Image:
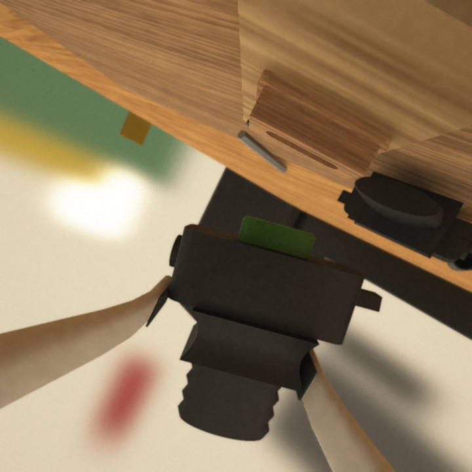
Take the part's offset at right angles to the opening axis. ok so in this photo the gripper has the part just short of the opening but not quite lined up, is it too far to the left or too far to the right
too far to the right
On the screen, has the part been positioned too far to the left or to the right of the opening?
It has been positioned too far to the right.
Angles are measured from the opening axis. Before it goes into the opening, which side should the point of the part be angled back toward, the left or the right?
It should be angled back toward the right.
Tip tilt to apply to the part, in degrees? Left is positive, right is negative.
-12°
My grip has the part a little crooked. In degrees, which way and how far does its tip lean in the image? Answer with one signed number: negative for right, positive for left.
12°
